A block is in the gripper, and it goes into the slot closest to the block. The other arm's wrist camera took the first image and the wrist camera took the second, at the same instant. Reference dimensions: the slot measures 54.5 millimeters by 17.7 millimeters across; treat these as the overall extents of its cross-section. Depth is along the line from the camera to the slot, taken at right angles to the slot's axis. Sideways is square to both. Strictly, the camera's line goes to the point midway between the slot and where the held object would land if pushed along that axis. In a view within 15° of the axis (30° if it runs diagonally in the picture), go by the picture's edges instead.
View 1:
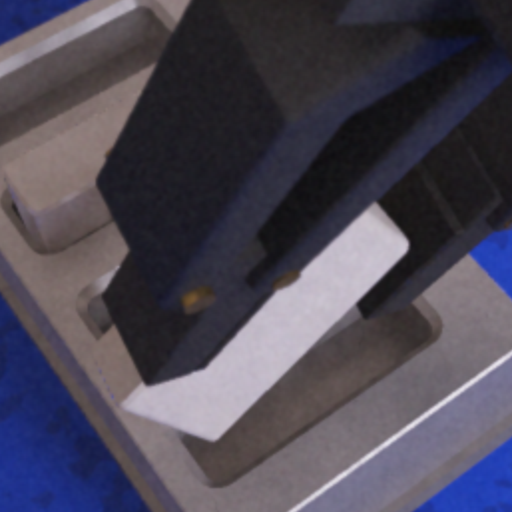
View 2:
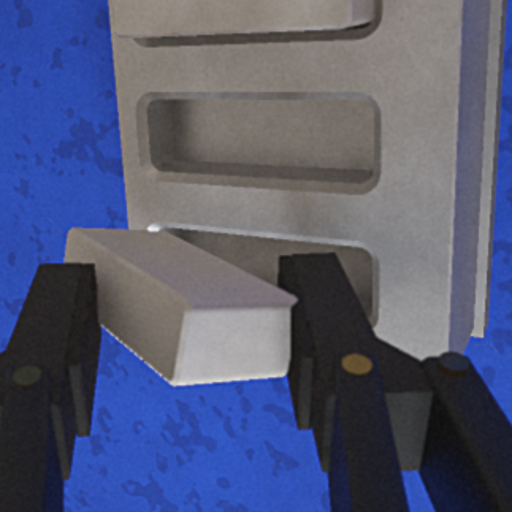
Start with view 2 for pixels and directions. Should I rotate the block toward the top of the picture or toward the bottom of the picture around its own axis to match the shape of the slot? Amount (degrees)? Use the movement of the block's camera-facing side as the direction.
5.0° up
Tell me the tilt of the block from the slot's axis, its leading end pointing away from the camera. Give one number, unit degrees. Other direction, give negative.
-12.8
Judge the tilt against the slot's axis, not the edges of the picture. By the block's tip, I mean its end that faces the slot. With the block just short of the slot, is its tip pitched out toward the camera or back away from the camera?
Out toward the camera
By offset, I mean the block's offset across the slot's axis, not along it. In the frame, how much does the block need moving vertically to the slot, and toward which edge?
1.7 mm, toward the bottom edge
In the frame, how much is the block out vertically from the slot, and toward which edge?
1.7 mm, toward the top edge
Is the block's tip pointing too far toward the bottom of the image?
Yes
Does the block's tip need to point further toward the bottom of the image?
No
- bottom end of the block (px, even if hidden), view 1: [292, 320]
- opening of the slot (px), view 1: [304, 370]
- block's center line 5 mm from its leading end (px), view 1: [276, 311]
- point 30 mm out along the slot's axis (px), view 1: [297, 295]
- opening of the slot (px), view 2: [253, 274]
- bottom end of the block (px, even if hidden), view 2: [217, 294]
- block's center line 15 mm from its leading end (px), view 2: [157, 295]
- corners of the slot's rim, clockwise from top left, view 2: [151, 228], [370, 251], [369, 327], [157, 293]
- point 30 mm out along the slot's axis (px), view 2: [194, 325]
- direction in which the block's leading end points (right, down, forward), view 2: [0.86, 0.04, 0.51]
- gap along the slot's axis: 18.3 mm
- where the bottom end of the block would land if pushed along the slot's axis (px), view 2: [252, 266]
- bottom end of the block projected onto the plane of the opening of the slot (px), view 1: [297, 364]
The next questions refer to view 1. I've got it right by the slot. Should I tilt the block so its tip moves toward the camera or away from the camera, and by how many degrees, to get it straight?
Tip toward the camera, 2.4°
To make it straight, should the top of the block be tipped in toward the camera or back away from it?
It should be tipped 2.4 degrees back away from the camera.
